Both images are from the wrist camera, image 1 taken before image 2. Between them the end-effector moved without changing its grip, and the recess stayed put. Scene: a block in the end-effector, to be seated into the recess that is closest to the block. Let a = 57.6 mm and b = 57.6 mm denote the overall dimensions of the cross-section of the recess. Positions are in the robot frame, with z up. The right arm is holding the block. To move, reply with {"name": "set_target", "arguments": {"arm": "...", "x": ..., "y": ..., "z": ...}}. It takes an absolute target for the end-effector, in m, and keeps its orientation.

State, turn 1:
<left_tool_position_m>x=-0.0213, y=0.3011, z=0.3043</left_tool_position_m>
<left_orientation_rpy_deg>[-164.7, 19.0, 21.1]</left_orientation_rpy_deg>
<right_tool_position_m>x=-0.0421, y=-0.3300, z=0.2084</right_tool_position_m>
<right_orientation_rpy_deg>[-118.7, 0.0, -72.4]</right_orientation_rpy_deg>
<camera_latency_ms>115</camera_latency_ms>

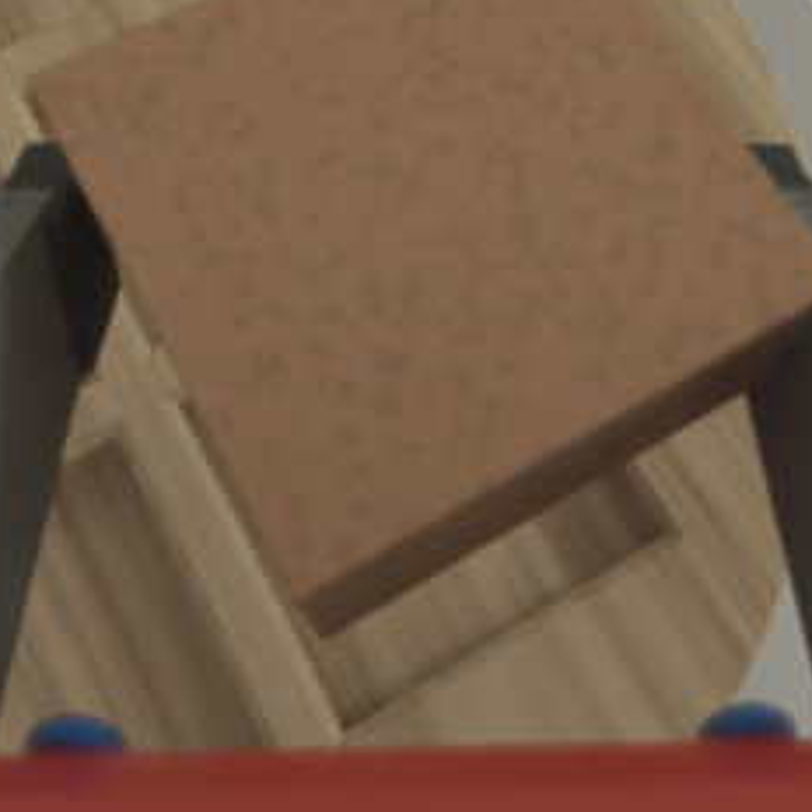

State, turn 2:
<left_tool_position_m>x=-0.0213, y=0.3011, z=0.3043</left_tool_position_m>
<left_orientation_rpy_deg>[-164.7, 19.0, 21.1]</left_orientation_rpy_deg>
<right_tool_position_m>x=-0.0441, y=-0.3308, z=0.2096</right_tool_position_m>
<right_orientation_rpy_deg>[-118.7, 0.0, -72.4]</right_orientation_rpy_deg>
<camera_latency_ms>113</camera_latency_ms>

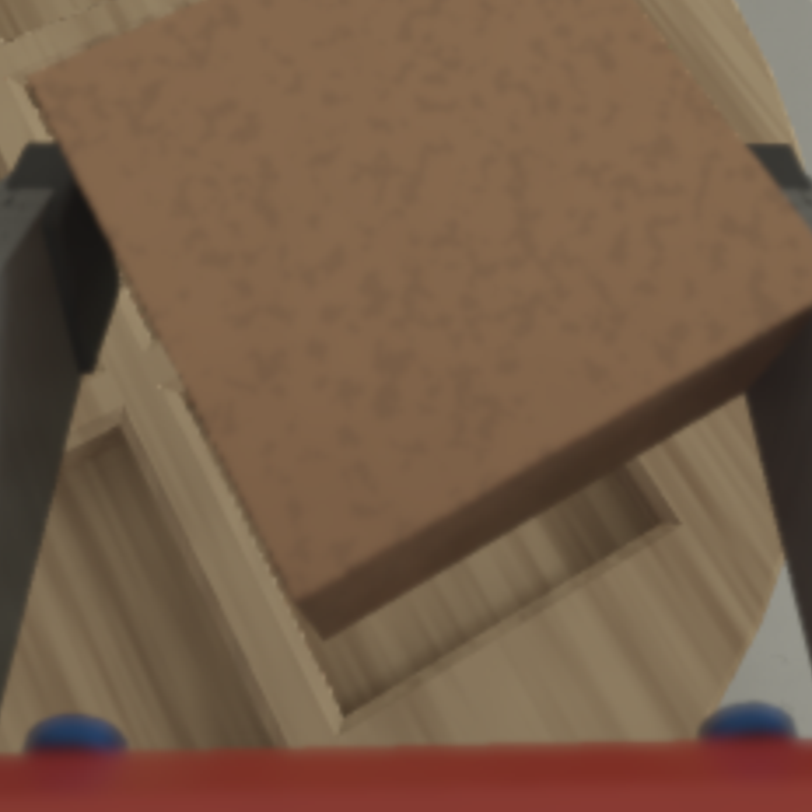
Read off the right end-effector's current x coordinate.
-0.0441
